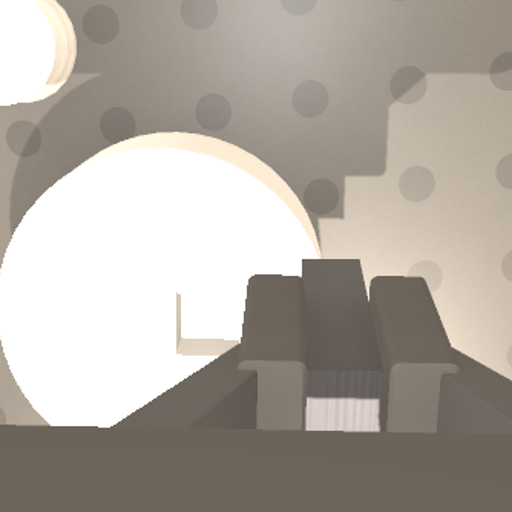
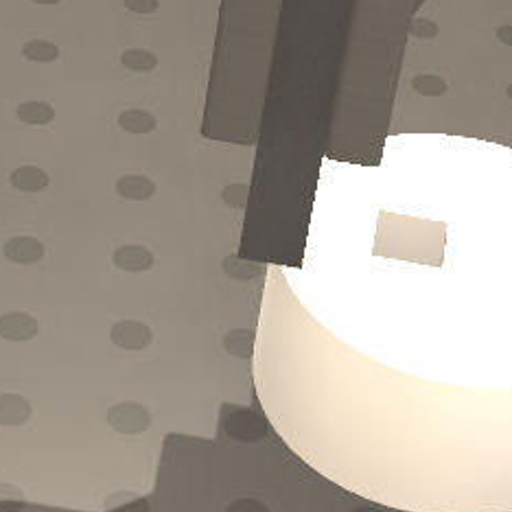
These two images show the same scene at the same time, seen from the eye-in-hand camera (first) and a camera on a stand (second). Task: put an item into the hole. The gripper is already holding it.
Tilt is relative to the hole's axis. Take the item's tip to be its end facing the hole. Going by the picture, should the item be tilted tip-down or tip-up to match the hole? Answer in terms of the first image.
tip-down
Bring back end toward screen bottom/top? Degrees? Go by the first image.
Toward screen top, 4°
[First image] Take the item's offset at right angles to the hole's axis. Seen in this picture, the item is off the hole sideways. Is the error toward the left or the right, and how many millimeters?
Toward the right, 21 mm
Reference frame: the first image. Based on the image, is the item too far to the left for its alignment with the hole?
No
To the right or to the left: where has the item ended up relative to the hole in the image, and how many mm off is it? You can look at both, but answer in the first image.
To the right, 21 mm
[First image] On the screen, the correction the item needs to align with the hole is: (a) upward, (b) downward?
(b) downward
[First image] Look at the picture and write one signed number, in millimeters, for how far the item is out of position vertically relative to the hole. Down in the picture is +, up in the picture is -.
-7 mm
